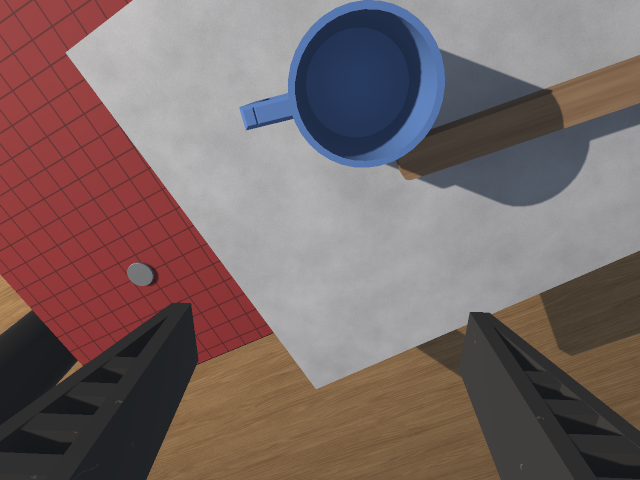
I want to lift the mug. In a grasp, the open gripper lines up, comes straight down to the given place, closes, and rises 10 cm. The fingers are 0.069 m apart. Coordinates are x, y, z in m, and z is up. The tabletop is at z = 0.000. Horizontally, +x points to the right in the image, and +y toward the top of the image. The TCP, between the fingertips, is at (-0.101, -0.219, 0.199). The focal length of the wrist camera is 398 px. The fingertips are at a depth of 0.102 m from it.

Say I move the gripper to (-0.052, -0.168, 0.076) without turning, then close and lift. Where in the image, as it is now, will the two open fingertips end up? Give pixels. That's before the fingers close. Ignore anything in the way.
(363, 97) and (506, 99)

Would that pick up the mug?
Yes

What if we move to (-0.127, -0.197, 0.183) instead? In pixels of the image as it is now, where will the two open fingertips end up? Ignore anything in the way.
(110, 229) and (361, 236)

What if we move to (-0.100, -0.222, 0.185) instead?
(216, 312) and (452, 320)

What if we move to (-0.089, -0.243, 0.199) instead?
(246, 405) and (494, 414)

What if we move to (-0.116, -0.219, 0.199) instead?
(136, 331) and (403, 340)

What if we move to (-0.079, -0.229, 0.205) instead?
(279, 382) and (558, 392)

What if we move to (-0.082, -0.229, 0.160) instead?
(284, 292) and (480, 298)
